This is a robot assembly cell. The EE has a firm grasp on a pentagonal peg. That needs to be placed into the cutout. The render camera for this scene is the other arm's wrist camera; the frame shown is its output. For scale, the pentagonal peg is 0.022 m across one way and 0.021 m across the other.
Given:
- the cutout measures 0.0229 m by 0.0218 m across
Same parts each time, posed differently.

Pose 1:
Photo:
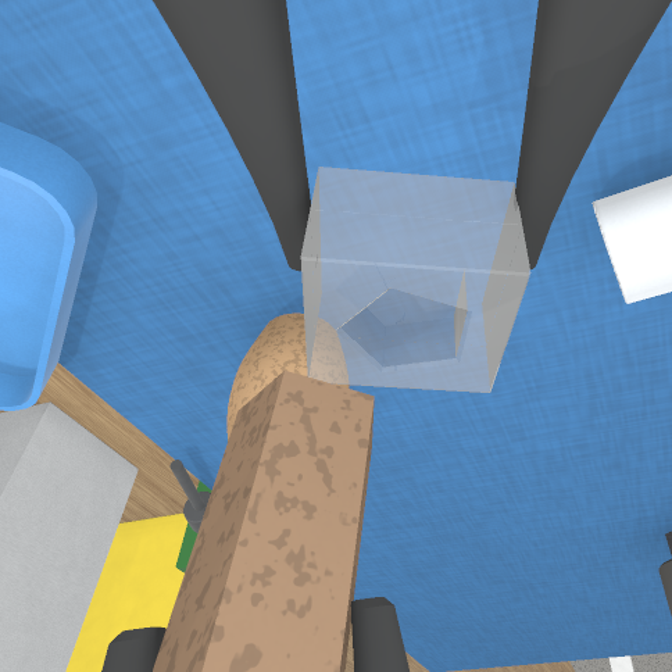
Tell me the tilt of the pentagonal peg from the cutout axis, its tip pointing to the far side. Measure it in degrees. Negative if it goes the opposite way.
4
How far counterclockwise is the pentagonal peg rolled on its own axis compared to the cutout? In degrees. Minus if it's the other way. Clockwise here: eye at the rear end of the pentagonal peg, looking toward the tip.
1
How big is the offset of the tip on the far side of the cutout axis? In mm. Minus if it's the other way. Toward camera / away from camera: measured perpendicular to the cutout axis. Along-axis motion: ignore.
-1
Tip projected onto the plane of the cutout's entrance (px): [325, 325]
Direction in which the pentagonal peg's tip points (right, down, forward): [0.06, -0.65, 0.76]

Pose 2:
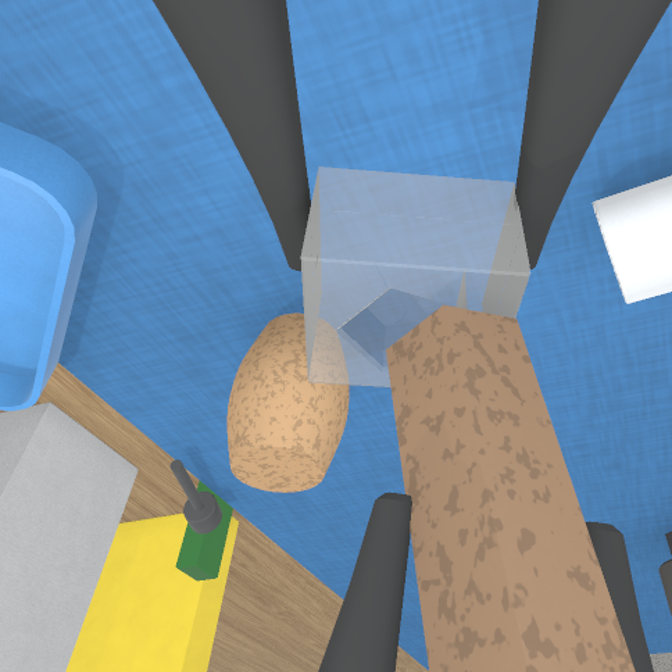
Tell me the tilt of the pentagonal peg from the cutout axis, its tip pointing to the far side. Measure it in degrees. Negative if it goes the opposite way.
-1
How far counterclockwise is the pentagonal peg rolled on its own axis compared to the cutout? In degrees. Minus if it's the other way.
-1
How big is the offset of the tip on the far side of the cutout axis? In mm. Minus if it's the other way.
-3
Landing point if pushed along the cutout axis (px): [452, 322]
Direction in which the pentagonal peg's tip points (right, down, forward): [-0.14, -0.71, 0.69]

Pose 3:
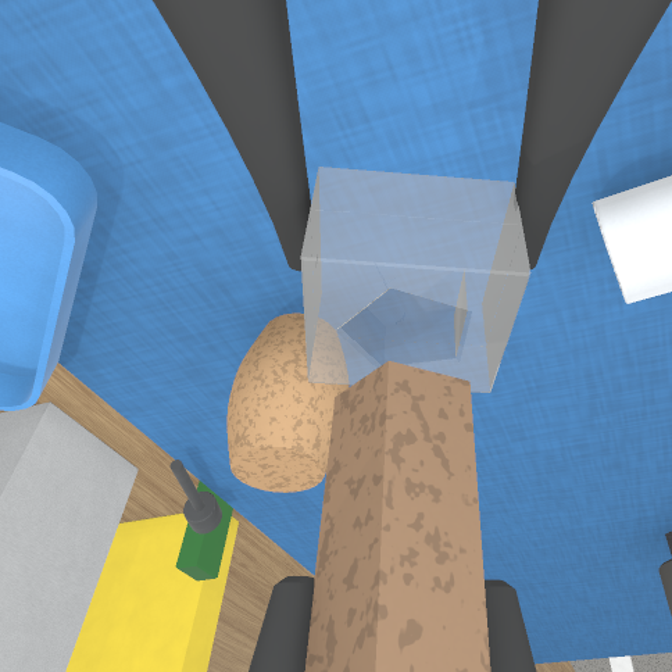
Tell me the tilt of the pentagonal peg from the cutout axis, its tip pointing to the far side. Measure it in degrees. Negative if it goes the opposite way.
0
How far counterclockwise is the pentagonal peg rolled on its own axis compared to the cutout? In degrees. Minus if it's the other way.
0
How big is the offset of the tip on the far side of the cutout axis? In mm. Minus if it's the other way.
0
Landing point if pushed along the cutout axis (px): [407, 335]
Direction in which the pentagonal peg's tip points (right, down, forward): [0.01, -0.71, 0.71]

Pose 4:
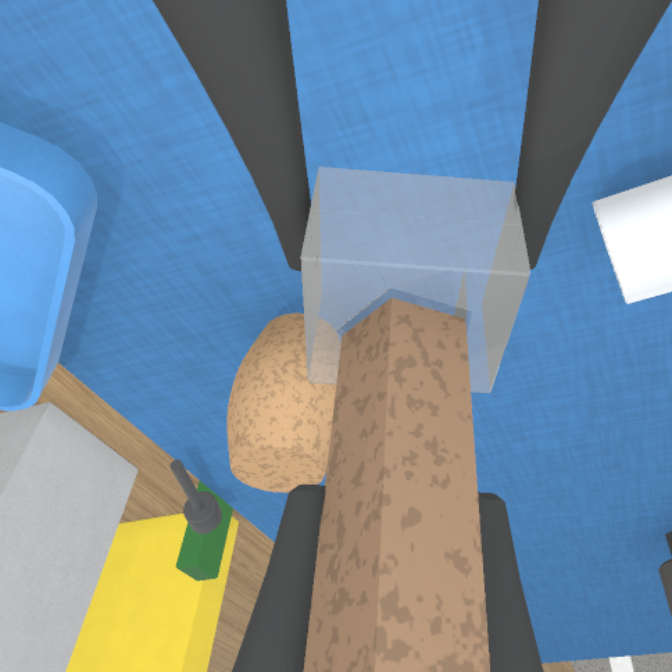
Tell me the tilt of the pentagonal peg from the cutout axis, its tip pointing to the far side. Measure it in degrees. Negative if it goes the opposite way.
0
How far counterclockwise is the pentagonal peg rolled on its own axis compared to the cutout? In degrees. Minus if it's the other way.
0
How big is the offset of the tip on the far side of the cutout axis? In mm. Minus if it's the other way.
0
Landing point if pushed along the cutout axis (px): [407, 335]
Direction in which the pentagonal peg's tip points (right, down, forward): [0.01, -0.71, 0.71]

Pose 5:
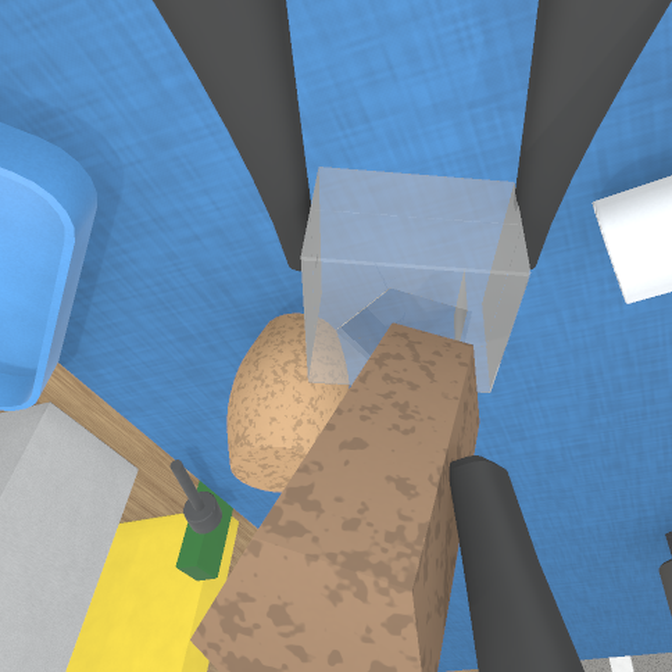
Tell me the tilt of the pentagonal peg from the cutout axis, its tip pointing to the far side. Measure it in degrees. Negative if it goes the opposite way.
31
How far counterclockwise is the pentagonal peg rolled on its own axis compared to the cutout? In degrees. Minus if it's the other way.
14
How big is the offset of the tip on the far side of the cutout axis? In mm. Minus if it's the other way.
0
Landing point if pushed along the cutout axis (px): [420, 335]
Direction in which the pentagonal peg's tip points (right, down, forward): [0.19, -0.24, 0.95]
